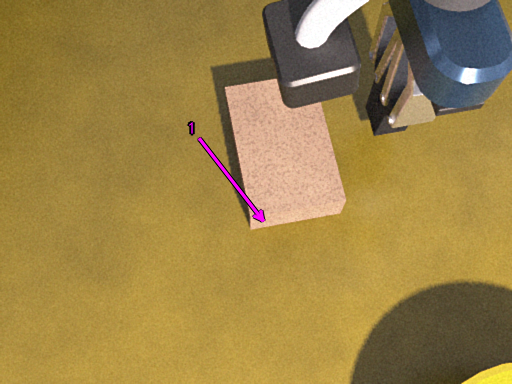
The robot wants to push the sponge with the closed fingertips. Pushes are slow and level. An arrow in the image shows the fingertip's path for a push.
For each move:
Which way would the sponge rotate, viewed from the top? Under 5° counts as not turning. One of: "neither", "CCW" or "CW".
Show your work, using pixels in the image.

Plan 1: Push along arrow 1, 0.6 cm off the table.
Center of mass: [282, 149]
Path: [199, 139] to [262, 220]
Looking along the push, its line passes 3.8 cm right of the center of mass.
Pushing on the right turns it counterclockwise.
Answer: CCW
